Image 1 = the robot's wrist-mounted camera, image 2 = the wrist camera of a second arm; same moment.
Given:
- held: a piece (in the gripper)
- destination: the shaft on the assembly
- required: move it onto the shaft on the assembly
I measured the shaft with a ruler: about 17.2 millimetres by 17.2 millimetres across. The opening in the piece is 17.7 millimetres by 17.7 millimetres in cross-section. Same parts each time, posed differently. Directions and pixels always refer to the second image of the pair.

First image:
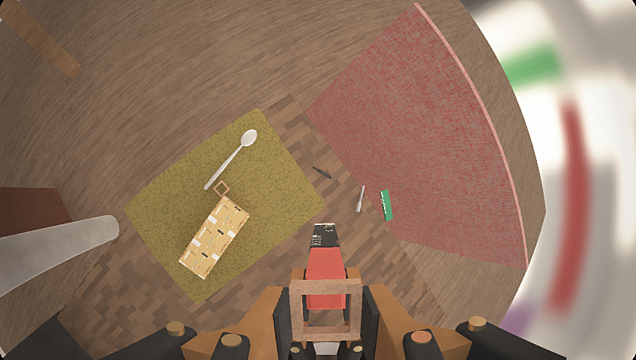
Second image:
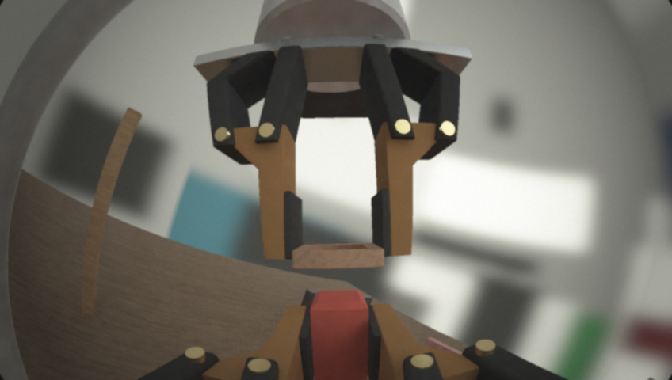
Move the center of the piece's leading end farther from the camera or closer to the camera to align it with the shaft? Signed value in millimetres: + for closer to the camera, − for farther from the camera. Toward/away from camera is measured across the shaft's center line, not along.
0.0
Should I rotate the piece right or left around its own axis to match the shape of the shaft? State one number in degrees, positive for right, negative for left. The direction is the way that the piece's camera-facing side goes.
0
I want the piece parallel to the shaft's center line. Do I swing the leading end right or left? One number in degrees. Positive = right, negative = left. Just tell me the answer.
0
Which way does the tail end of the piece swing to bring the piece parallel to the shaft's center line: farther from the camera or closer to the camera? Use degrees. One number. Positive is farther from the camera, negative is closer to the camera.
0
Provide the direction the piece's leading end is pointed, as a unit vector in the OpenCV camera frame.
[0.03, 0.99, -0.15]

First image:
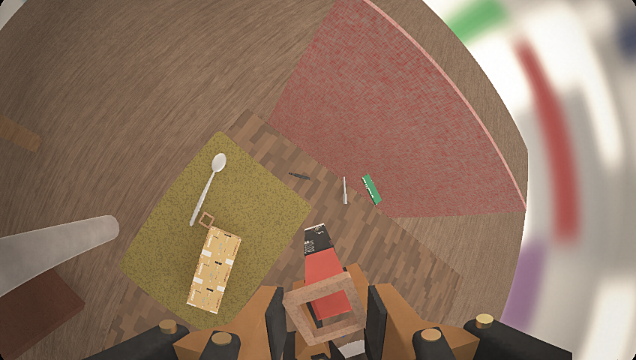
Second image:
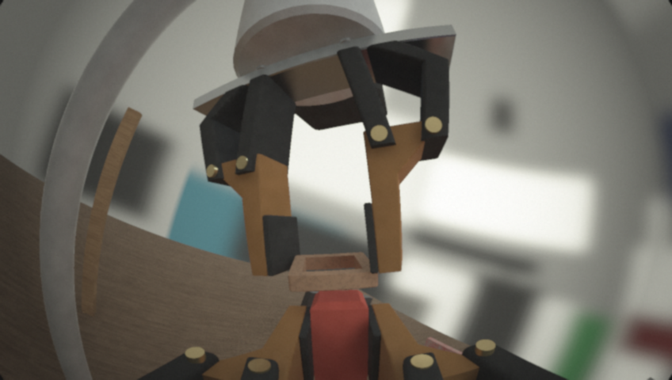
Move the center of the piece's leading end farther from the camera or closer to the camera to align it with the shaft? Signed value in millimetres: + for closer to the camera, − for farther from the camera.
1.4
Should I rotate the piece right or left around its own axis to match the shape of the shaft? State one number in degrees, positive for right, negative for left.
-4
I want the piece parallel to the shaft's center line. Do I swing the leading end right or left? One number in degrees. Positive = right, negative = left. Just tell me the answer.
-1
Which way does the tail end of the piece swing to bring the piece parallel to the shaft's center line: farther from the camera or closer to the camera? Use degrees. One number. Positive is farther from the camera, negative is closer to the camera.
6
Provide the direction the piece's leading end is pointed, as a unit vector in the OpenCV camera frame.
[0.04, 1.00, -0.04]

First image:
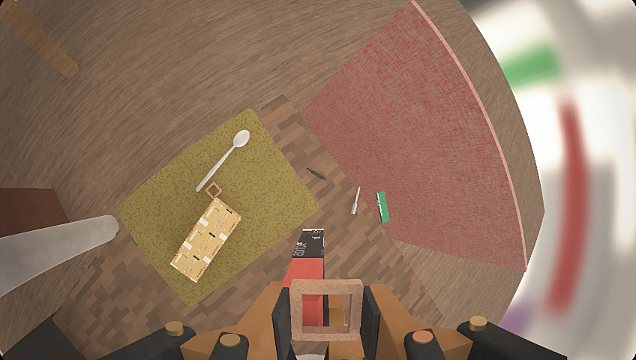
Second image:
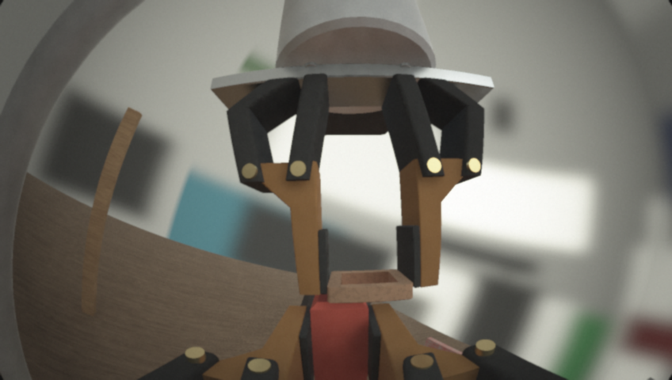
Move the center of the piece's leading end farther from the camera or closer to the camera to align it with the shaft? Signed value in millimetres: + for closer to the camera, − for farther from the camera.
3.6
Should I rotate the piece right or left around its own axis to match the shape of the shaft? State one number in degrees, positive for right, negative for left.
2
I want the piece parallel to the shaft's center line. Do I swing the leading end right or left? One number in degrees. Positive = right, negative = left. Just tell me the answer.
0
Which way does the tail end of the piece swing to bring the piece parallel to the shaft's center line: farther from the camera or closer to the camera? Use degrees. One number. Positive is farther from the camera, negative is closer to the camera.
0
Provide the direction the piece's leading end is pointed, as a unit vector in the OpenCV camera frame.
[0.02, 0.99, -0.15]

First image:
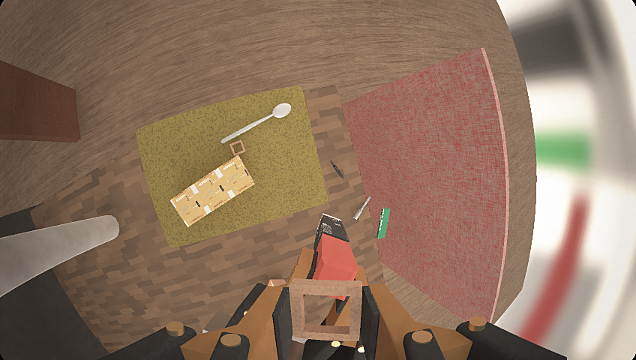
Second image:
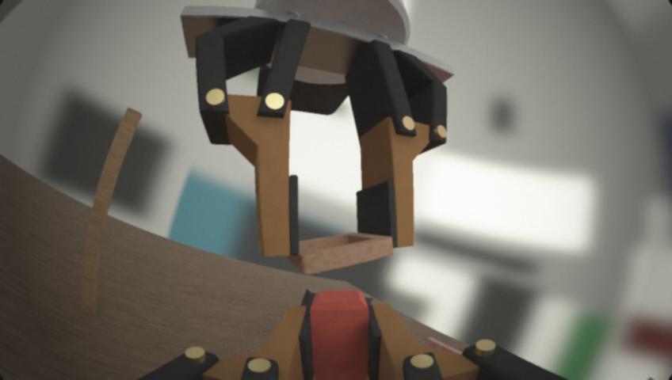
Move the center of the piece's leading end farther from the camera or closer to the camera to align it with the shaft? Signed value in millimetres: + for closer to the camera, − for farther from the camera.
-5.9
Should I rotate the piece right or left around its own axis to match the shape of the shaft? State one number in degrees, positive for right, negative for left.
-21
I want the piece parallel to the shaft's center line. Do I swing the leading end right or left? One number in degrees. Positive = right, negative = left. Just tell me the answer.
-6
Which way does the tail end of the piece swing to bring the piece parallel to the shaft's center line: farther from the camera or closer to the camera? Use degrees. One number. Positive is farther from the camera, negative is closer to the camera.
5
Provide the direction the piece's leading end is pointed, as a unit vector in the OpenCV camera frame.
[0.12, 0.99, -0.06]

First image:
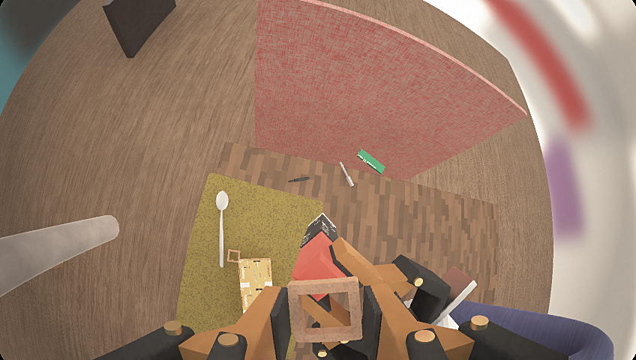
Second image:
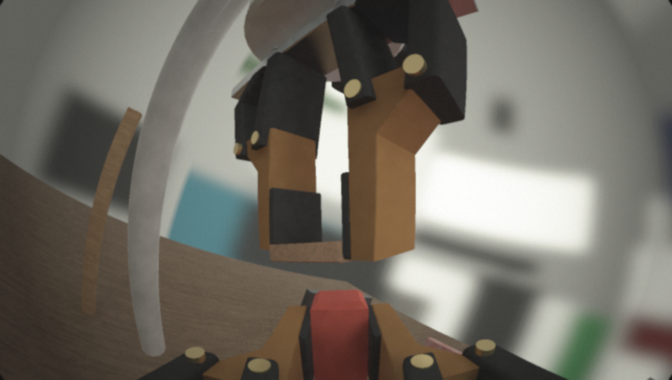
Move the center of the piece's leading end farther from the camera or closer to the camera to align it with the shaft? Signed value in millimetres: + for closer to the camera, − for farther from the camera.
-7.1
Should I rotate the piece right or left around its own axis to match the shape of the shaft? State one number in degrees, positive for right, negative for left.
35
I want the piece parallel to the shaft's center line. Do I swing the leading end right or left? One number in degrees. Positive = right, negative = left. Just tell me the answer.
-2
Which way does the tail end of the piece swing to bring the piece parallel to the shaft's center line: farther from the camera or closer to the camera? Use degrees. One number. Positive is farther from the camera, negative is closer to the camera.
-5
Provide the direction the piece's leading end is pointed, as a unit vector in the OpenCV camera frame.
[0.05, 0.97, -0.24]

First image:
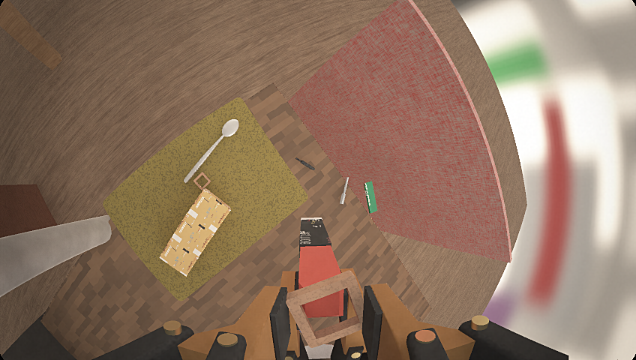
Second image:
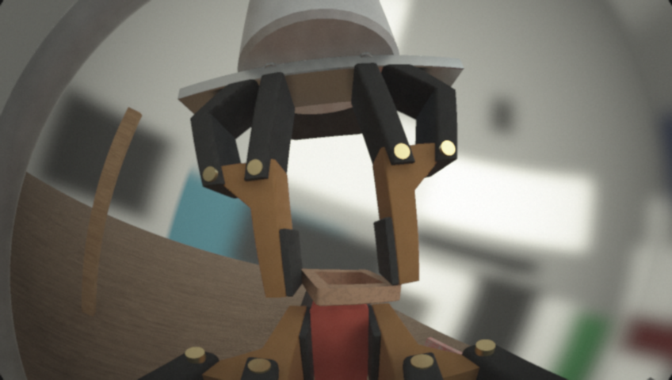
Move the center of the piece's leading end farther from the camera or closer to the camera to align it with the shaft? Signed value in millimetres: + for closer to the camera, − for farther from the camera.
-1.7
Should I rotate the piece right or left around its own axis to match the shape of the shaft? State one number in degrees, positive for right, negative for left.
-18
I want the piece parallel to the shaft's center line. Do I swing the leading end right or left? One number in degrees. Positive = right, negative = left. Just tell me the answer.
6
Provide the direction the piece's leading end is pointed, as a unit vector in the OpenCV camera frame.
[-0.07, 0.99, -0.15]
